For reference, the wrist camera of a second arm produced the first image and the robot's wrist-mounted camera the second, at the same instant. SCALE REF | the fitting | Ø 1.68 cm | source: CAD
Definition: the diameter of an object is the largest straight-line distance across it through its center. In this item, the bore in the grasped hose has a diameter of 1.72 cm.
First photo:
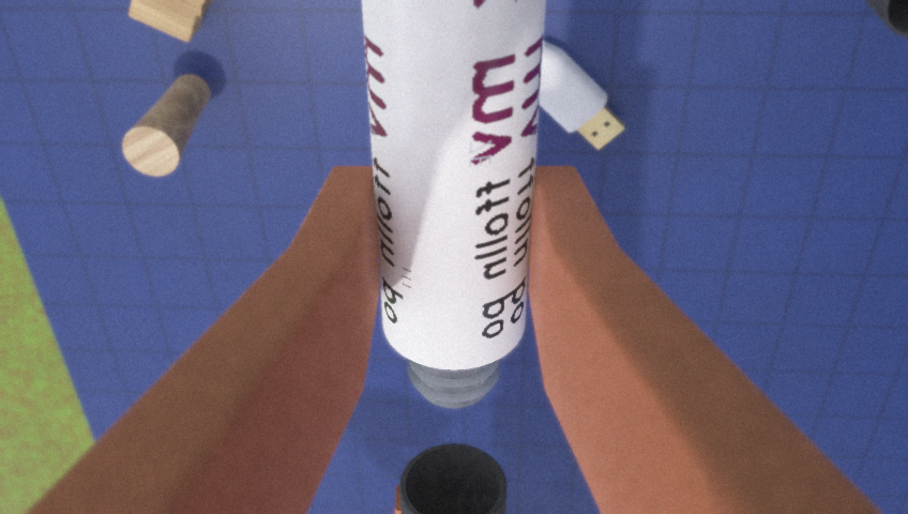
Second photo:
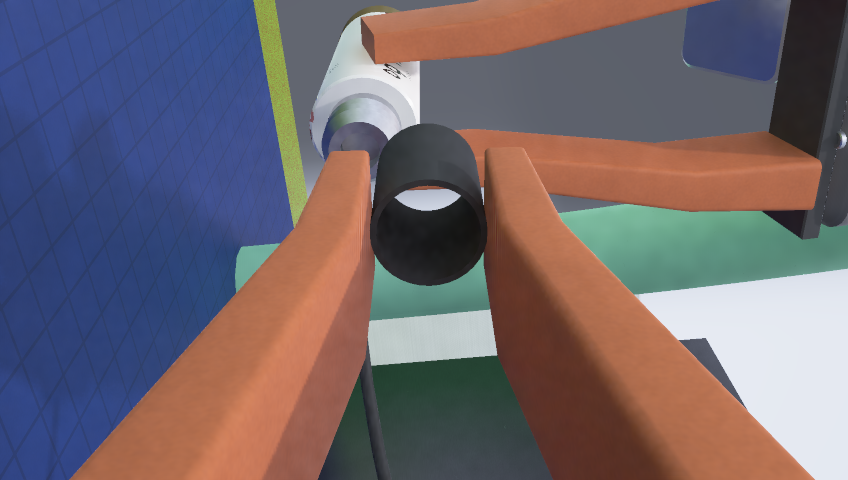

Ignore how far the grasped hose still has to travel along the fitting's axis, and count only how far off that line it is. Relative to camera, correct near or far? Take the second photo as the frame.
Far
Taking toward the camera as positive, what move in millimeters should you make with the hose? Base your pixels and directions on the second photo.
-1.8 mm
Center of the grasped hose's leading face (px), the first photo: [453, 483]
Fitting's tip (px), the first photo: [453, 382]
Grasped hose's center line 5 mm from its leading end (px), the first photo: [453, 501]
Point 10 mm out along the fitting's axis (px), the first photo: [453, 419]
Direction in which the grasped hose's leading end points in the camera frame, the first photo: [0.00, -0.80, -0.61]
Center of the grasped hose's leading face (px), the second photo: [427, 170]
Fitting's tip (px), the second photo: [360, 151]
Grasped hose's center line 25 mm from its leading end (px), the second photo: [428, 224]
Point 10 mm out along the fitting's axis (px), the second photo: [356, 169]
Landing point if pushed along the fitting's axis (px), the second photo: [426, 149]
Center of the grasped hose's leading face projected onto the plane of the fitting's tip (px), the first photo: [453, 440]
